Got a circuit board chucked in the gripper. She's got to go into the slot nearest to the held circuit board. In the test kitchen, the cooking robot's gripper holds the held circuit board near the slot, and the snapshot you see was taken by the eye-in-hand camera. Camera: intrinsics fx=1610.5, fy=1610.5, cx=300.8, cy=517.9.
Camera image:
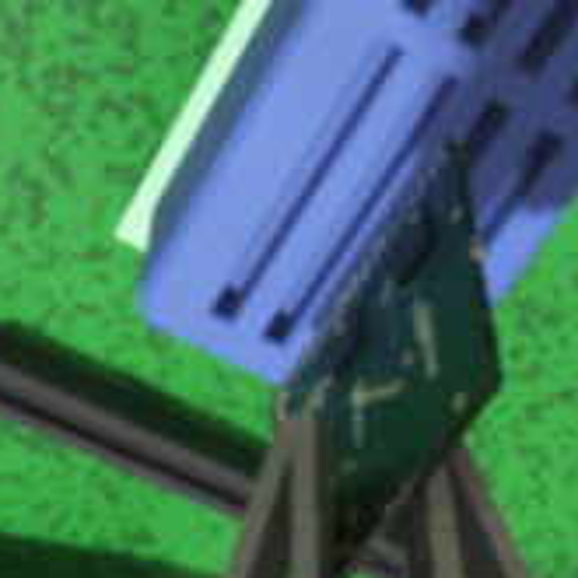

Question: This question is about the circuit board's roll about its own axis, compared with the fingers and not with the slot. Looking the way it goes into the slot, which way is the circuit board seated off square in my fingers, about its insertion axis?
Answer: Clockwise
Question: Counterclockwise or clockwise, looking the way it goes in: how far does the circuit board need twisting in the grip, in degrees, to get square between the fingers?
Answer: counterclockwise, 30 degrees
